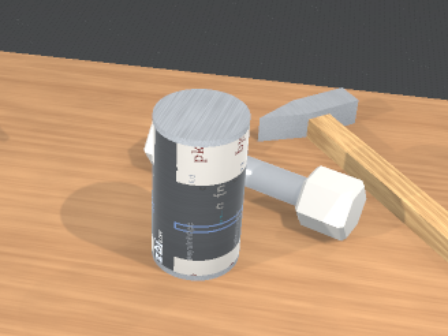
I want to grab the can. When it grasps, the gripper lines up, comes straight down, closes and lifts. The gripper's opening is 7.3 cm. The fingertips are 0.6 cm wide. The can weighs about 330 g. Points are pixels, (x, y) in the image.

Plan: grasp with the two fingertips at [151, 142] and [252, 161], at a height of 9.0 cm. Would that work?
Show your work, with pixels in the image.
Way in: clear.
The fingers overlap it by 3.2 cm from their tips.
Width at the pads: 6.5 cm
Once gripped, the pads press on it head-on.
Weight: about 330 g
Center of mass: [198, 186], 0.2 cm horizontally from the middle of where it's gripped
The pads can hold that.
Answer: Yes.
